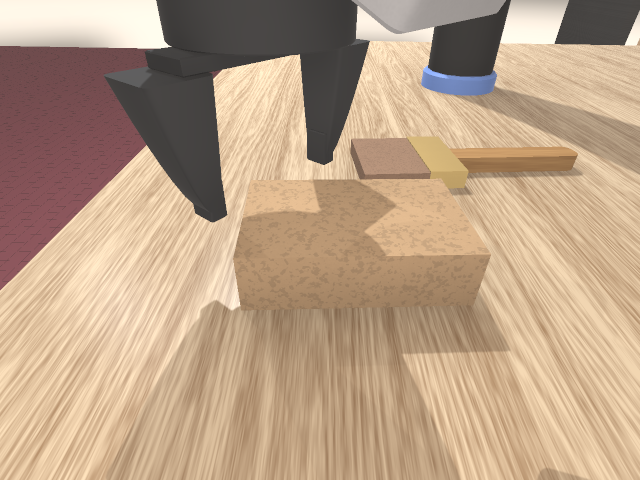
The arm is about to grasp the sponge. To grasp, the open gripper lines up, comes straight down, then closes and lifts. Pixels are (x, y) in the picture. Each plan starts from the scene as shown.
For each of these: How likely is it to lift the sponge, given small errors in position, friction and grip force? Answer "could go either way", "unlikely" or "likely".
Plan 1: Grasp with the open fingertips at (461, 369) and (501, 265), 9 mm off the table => unlikely
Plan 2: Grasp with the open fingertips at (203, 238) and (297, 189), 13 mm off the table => unlikely
